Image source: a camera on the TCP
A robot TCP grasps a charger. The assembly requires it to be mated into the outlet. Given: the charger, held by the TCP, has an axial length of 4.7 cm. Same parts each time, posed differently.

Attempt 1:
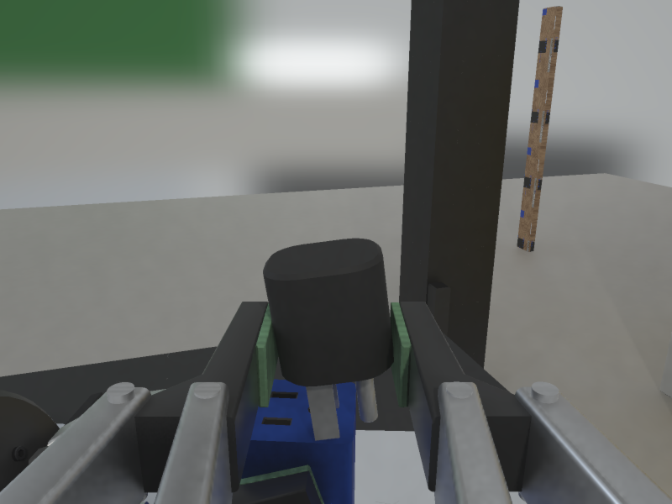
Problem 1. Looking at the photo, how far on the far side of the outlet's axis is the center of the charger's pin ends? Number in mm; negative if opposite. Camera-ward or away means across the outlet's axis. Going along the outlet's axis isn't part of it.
-10
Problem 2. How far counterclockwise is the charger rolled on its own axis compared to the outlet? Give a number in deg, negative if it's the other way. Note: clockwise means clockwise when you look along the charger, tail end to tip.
4
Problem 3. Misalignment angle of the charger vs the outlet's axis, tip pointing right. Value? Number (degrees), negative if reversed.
8
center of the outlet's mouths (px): (298, 408)
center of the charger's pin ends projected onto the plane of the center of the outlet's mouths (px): (347, 429)
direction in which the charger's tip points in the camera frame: [0.13, 0.94, 0.31]

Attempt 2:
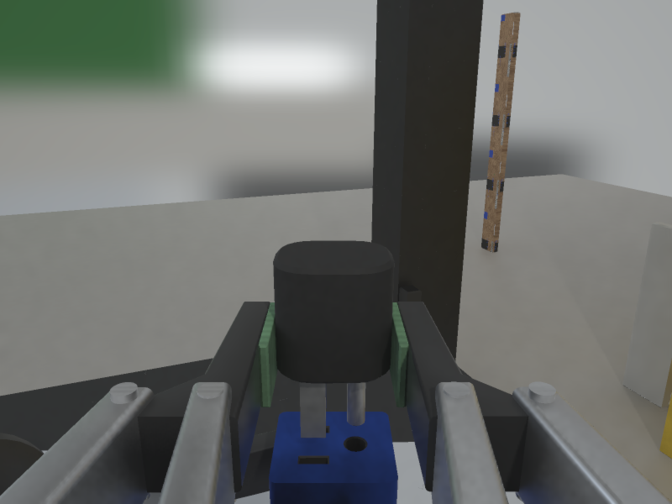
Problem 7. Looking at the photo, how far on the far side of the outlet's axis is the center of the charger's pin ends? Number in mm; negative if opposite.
0
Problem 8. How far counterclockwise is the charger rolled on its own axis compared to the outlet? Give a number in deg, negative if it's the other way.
0
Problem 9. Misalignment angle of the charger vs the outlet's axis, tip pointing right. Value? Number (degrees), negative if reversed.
0
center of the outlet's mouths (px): (333, 443)
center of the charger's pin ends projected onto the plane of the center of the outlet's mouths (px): (333, 443)
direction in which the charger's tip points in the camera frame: [0.00, 0.95, 0.30]

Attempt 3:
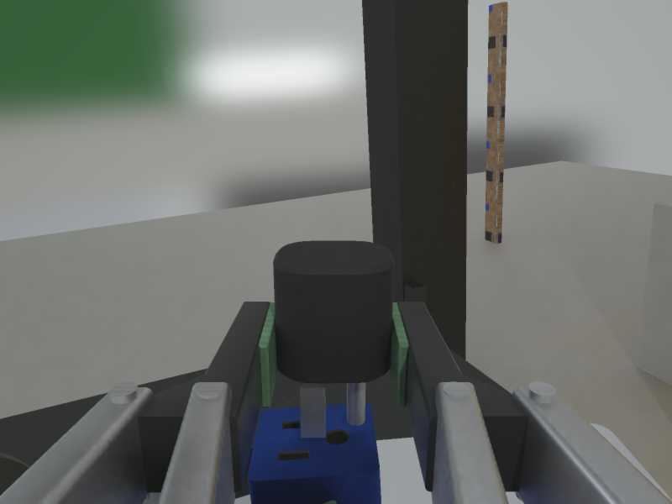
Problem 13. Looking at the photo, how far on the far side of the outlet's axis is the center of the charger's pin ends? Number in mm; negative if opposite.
2
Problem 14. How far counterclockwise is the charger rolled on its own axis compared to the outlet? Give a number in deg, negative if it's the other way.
-1
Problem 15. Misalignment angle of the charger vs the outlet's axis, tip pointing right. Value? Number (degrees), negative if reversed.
-4
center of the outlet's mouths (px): (314, 438)
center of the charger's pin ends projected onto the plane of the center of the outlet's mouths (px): (334, 431)
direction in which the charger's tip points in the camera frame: [0.00, 0.95, 0.30]

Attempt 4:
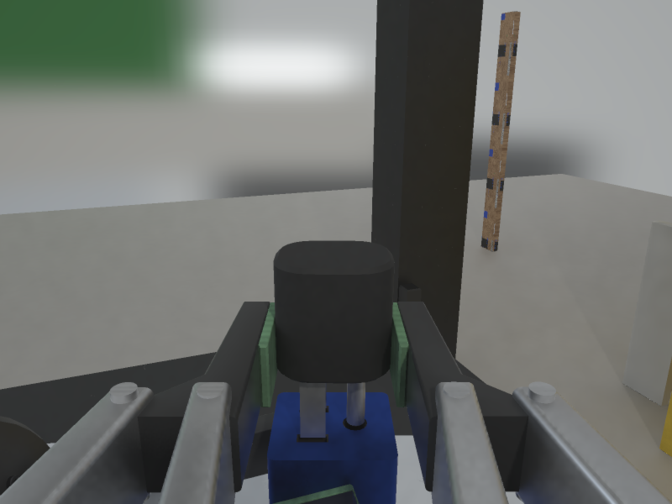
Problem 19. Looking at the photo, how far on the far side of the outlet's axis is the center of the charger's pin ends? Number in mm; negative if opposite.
0
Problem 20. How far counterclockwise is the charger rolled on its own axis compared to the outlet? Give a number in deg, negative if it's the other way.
0
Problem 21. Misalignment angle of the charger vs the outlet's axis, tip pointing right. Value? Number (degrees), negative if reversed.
0
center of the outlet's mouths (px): (332, 422)
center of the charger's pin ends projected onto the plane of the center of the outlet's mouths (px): (333, 423)
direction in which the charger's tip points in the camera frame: [-0.01, 0.95, 0.30]

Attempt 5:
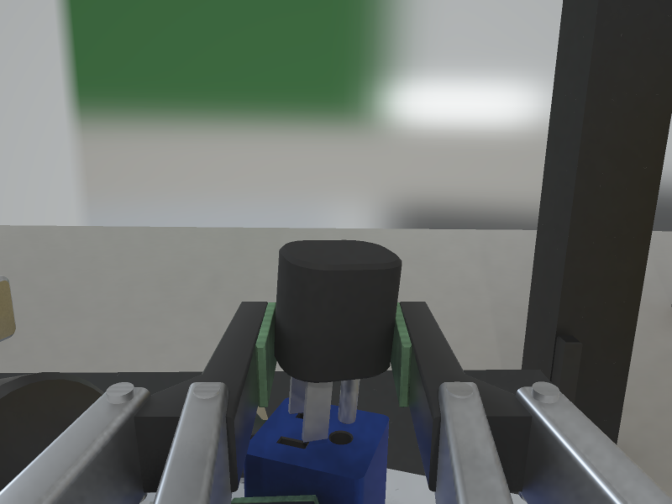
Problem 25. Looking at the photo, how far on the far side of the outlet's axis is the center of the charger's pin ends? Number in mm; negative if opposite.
-1
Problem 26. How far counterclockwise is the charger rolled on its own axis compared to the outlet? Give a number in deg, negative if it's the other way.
39
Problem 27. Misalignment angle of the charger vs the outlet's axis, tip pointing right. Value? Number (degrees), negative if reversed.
-4
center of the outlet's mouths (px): (320, 433)
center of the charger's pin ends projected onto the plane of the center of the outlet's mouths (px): (325, 435)
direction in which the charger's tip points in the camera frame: [-0.08, 0.96, 0.25]

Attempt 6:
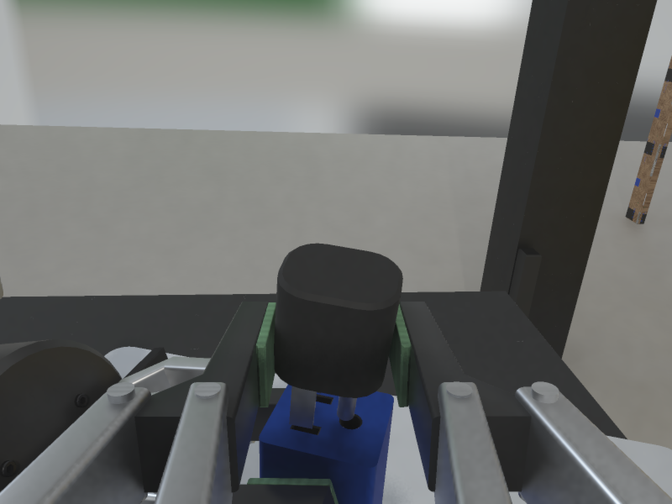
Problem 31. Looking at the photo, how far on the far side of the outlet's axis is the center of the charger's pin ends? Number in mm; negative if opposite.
-1
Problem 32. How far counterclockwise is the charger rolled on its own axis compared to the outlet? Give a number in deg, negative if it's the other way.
6
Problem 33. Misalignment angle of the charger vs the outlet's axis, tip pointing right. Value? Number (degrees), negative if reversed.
-3
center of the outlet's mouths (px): (330, 416)
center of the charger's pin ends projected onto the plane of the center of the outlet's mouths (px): (323, 417)
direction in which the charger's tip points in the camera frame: [-0.10, 0.84, 0.53]
